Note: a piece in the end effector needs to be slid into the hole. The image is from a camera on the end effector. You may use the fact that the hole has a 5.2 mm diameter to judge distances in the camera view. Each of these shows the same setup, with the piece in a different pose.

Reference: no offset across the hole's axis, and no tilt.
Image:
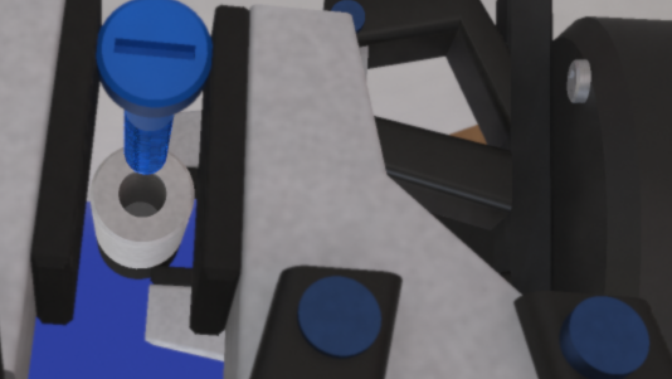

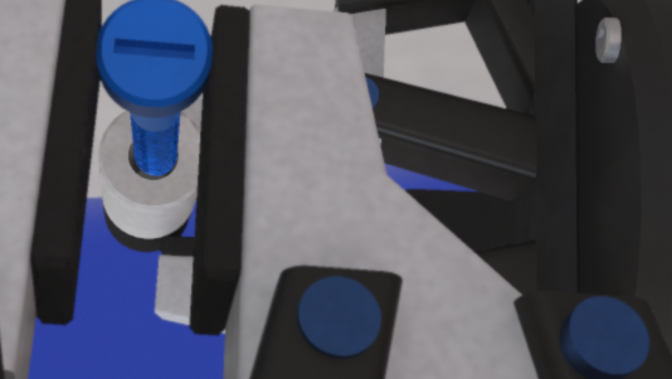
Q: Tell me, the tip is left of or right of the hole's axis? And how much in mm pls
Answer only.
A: 0.0 mm
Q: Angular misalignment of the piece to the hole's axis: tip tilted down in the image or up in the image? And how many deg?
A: 0°
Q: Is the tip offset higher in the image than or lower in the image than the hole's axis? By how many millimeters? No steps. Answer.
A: lower, 2.9 mm
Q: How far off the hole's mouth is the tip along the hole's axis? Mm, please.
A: Unclear from nearly end-on: probably 11 to 24 mm. A side view would help.

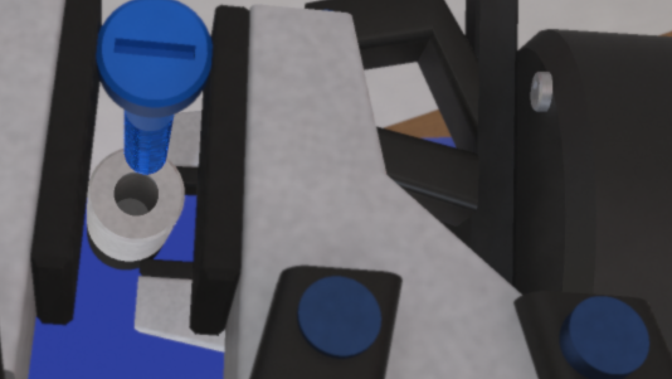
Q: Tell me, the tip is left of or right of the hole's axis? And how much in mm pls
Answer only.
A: left, 0.4 mm
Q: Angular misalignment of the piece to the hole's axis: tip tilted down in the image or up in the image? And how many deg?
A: down, 1°
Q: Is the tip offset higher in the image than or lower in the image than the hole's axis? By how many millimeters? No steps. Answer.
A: lower, 1.0 mm
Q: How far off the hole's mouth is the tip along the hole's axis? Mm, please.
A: Unclear from nearly end-on: probably 26 to 41 mm. A side view would help.

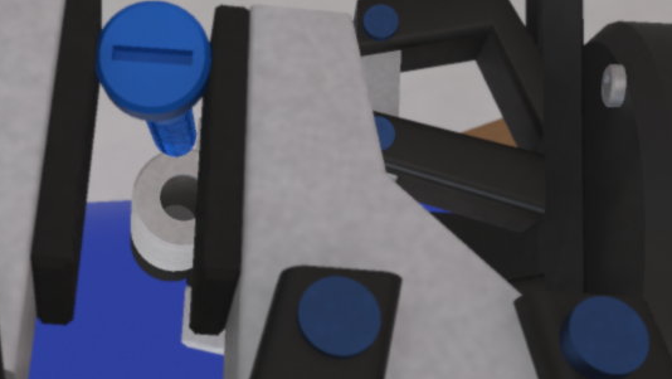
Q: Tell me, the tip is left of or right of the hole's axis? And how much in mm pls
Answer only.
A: left, 1.9 mm
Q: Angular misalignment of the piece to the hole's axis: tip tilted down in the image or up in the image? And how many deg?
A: up, 4°
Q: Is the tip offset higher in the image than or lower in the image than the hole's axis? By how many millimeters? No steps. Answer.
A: higher, 1.9 mm
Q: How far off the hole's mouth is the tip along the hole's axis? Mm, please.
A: Unclear from nearly end-on: probably 19 to 32 mm. A side view would help.

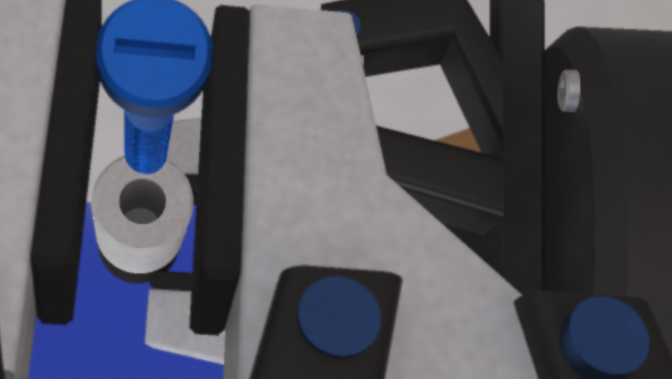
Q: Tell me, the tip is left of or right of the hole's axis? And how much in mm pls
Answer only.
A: left, 0.1 mm
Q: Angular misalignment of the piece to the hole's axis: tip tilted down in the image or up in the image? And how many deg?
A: 0°
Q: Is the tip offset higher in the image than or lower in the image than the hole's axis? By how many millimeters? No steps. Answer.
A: higher, 0.3 mm
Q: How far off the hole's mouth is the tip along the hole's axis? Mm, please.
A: Unclear from nearly end-on: probably 21 to 34 mm. A side view would help.
